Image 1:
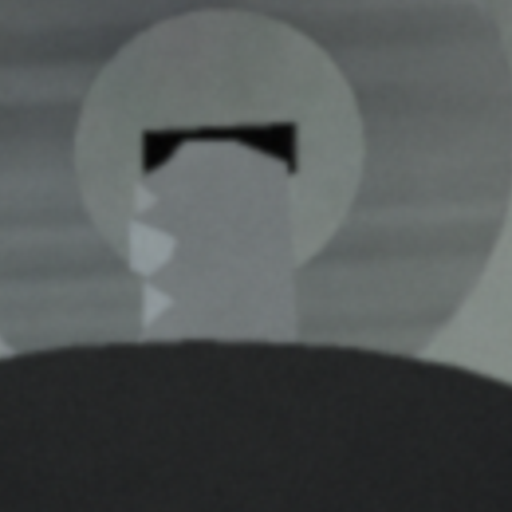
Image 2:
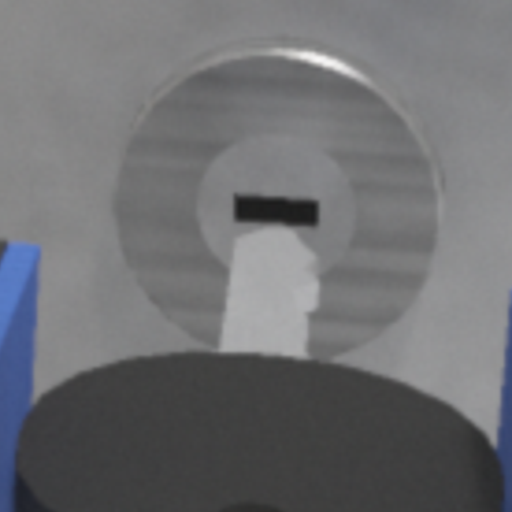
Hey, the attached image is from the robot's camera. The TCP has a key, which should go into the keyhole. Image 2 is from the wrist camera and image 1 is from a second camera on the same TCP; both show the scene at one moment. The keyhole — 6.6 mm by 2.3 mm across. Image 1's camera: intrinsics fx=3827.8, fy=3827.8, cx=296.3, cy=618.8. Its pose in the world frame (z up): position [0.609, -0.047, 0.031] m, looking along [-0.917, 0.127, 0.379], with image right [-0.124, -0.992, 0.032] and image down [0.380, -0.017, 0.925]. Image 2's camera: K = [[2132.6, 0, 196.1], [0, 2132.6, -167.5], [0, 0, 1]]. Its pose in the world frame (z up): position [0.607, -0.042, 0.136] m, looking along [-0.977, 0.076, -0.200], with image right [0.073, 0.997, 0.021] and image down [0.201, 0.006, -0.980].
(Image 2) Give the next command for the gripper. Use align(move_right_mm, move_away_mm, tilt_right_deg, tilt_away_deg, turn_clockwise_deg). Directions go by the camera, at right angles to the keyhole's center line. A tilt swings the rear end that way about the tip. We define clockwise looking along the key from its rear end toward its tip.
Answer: align(-0.9, -0.5, -4, 3, -2)
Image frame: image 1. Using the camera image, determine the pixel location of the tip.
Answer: [208, 164]
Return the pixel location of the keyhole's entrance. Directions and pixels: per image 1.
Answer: [219, 151]
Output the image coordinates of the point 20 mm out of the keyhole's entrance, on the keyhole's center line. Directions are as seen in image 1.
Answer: [259, 290]
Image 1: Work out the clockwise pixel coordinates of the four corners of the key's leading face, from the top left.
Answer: [185, 141], [231, 141], [231, 188], [185, 188]
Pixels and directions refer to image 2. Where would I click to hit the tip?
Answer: [279, 241]
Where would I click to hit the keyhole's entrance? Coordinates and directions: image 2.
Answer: [275, 210]
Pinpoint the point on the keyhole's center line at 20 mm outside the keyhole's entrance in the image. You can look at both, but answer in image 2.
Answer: [244, 317]
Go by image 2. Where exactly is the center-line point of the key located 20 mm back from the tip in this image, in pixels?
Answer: [269, 346]
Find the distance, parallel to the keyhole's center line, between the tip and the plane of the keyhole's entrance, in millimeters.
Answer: 4 mm
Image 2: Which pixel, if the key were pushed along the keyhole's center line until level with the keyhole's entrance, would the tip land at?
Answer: [285, 219]
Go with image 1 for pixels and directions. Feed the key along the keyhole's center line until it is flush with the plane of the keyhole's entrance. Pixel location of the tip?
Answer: [201, 137]
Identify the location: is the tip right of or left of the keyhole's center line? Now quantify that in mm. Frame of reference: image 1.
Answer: Left, 1 mm
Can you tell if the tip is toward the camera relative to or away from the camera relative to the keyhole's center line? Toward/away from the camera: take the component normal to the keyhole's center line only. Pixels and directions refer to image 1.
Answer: Toward
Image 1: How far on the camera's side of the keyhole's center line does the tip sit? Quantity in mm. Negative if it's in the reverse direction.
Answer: +1
